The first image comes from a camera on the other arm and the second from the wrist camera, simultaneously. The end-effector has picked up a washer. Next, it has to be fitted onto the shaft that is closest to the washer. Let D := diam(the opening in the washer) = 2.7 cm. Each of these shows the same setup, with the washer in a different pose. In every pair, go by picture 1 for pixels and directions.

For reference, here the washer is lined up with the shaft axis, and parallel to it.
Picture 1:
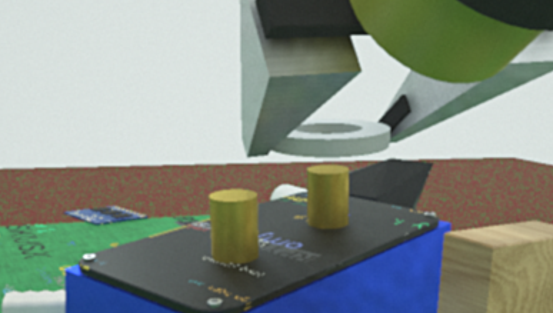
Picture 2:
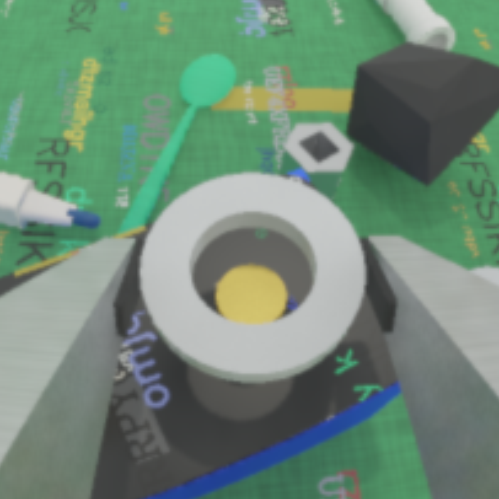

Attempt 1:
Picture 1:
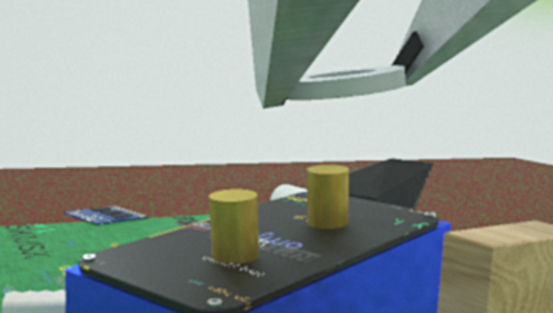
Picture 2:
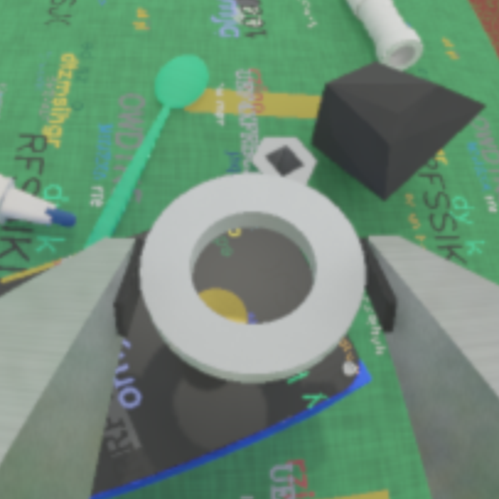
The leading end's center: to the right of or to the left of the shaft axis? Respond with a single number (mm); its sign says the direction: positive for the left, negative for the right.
-6.0
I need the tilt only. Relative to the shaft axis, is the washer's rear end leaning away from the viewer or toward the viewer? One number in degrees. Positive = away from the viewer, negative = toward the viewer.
1
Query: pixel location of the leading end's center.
(343, 91)
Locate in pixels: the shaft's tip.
(328, 169)
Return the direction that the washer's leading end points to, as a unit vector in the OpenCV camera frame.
[0.11, 0.97, 0.21]

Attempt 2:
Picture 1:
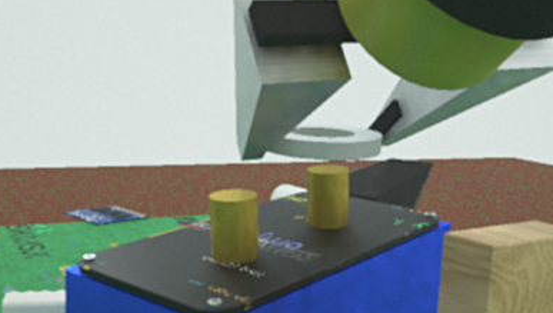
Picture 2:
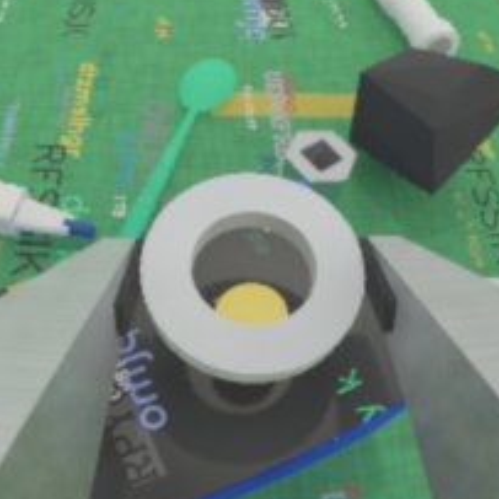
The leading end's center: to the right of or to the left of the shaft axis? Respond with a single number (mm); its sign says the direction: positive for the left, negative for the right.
2.8
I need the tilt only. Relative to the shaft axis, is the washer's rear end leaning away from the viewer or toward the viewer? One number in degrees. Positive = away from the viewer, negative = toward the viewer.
1
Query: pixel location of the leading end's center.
(320, 149)
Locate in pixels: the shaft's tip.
(328, 169)
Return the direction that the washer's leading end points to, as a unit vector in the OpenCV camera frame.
[-0.04, 0.97, 0.22]
